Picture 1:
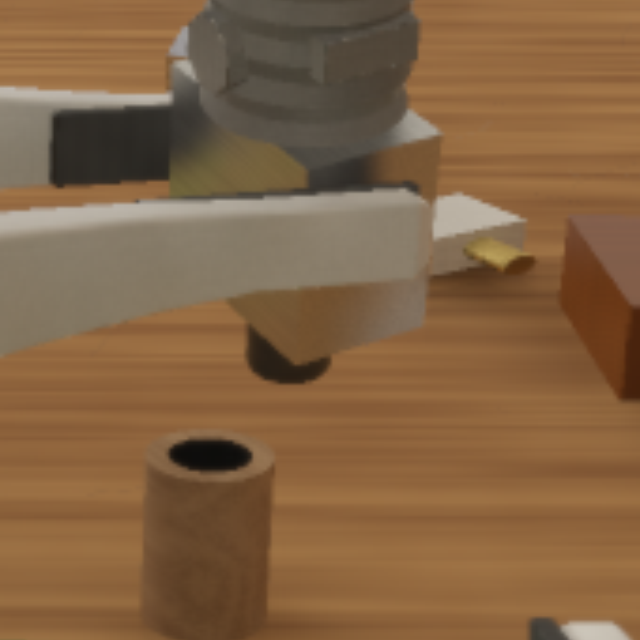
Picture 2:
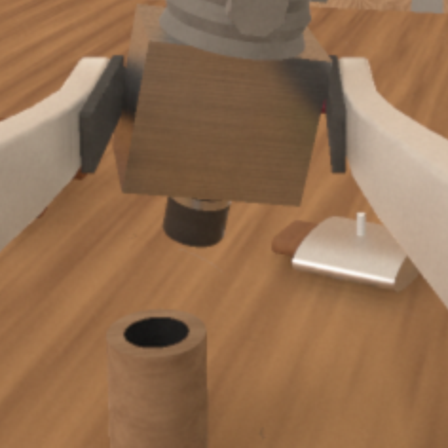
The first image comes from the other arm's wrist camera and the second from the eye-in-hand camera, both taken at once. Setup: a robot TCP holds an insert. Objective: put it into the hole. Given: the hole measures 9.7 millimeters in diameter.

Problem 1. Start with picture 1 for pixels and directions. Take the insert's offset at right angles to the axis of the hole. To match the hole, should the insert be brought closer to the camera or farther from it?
Farther

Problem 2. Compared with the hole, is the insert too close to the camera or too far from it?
Too close

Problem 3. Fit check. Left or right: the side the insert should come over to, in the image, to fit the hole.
Left

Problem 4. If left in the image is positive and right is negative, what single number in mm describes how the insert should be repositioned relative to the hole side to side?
+8.2 mm

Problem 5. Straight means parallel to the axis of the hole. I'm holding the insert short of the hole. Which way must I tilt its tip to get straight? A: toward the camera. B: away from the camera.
A

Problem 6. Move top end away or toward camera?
away
